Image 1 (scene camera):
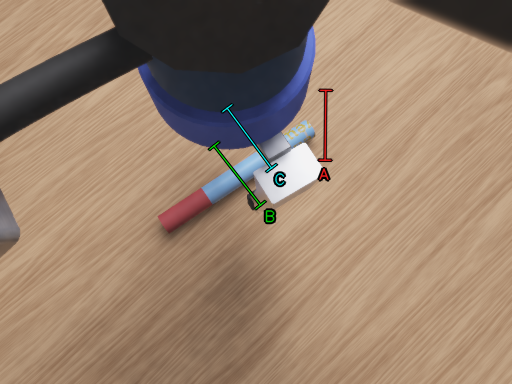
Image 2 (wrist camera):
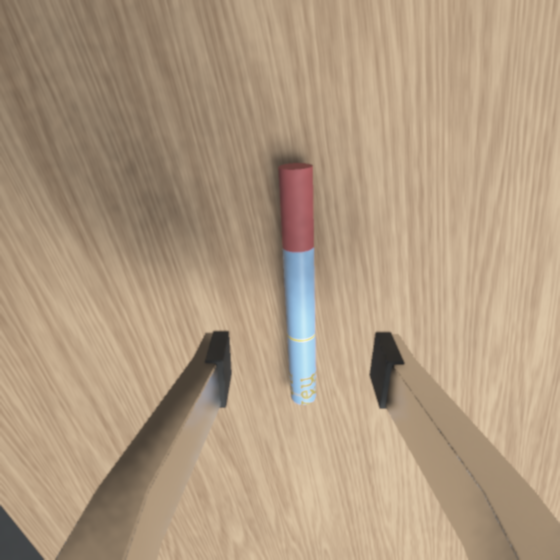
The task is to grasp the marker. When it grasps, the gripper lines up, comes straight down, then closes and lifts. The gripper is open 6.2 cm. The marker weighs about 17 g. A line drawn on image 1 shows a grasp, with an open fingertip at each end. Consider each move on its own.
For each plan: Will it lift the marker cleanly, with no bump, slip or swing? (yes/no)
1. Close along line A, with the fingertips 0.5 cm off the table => no
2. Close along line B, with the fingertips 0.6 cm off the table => yes
